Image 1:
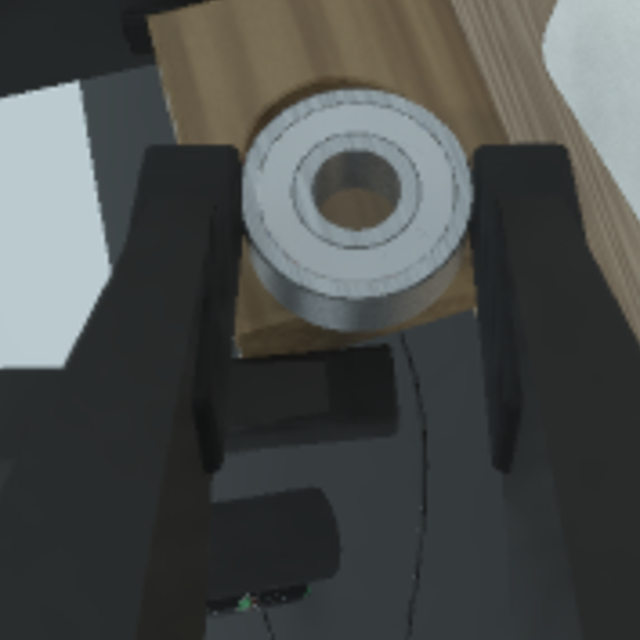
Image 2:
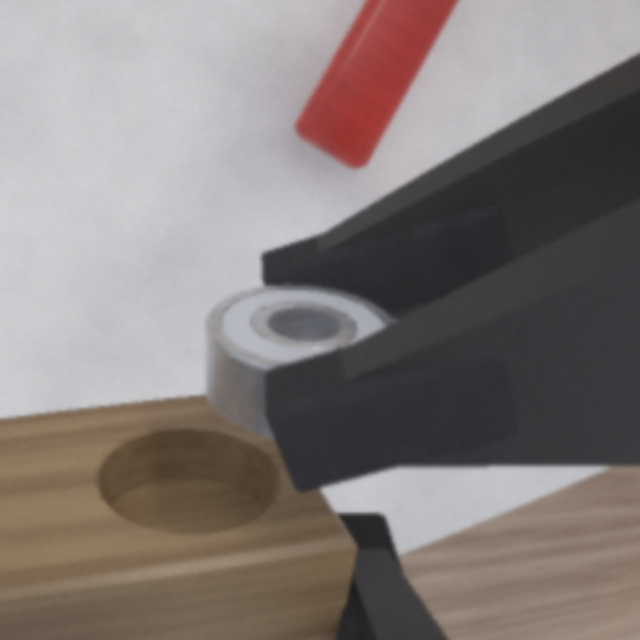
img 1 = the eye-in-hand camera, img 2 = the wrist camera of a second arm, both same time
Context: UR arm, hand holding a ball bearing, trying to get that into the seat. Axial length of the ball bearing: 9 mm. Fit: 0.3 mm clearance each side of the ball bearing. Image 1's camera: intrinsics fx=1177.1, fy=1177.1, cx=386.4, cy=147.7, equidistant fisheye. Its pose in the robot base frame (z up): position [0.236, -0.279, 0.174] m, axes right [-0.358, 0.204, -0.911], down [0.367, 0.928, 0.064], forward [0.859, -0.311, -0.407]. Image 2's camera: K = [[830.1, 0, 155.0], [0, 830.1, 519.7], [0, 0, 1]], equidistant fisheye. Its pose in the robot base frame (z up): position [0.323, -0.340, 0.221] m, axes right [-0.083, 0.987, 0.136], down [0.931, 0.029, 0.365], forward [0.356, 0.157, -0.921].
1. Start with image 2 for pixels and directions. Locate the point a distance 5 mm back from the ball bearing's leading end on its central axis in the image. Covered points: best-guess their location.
[301, 352]

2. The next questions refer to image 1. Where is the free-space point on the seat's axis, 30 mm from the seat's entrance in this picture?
[350, 24]

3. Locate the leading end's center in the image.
[356, 226]

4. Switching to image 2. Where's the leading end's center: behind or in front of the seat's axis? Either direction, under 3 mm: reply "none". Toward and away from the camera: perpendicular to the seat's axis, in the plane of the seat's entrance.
none

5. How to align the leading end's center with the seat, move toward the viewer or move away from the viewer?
Toward

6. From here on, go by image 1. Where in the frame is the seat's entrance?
[341, 165]

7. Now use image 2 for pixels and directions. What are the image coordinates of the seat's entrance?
[189, 474]

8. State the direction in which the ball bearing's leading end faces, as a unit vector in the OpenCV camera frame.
[0.03, 0.76, 0.64]

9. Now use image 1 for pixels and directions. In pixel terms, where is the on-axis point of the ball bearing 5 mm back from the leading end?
[356, 205]

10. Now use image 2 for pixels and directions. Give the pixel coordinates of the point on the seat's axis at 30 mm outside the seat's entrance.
[193, 245]

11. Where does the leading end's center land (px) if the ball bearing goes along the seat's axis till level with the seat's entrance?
[290, 474]

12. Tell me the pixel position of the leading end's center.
[298, 389]

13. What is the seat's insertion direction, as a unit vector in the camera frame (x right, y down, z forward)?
[0.00, 0.79, 0.62]

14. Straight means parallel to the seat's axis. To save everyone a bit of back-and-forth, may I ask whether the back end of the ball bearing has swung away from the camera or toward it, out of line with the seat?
Toward

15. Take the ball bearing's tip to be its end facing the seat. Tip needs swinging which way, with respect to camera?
Toward the camera.

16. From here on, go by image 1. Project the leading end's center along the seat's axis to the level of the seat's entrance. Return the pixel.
[352, 269]
